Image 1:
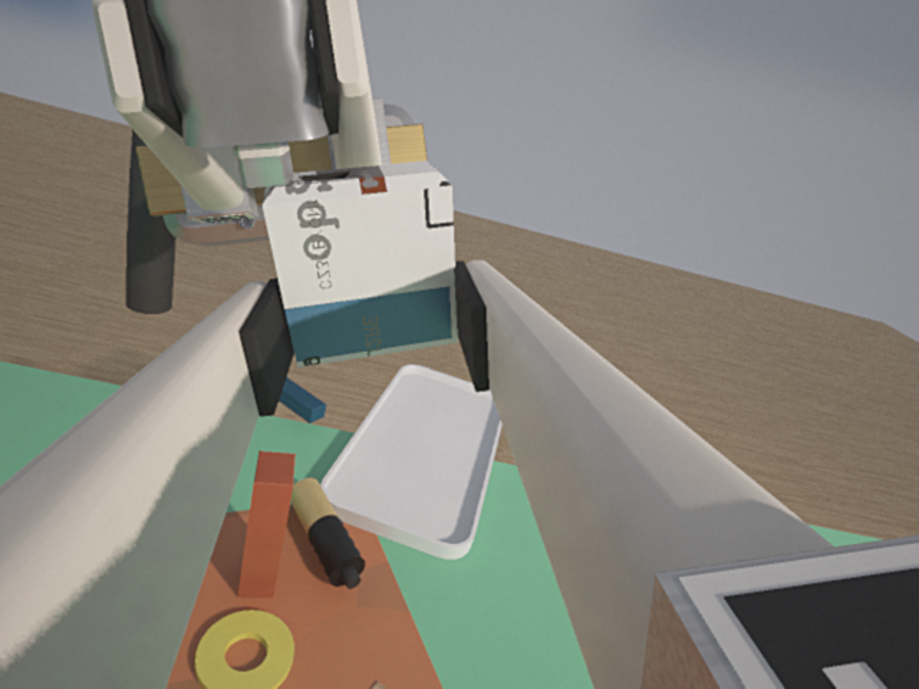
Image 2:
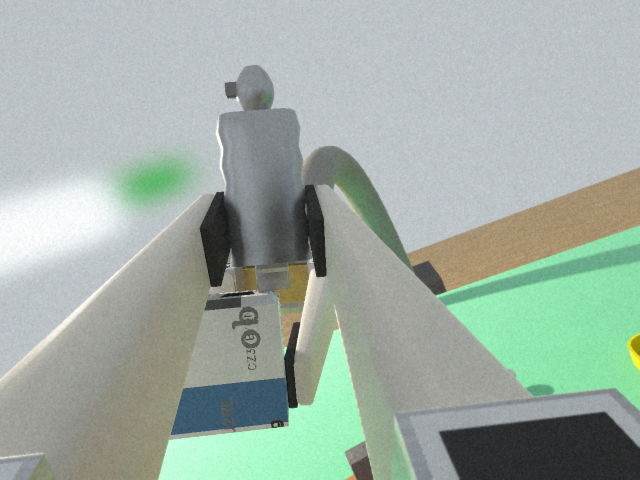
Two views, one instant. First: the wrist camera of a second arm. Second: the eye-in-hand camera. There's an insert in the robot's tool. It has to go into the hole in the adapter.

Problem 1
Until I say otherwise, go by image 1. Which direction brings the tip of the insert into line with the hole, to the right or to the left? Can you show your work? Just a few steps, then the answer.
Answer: Leading end at (267, 183), hole at (324, 176)
Gap along the axis ≈ 0.2 mm
Pushed straight in, it lands at (267, 184)
Its miss has a component of 57.9 px to the left
Scale that way ≈ 6.04 px/mm
Offset = 57.9 / 6.04 = 9.6 mm
So: Right
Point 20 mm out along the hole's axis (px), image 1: (304, 45)
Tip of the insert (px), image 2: (274, 288)
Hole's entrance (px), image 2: (238, 294)
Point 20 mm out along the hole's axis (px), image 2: (231, 218)
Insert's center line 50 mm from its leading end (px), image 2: (256, 102)
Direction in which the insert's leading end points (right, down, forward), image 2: [0.09, 0.99, 0.03]
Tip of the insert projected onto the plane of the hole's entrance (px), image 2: (274, 289)
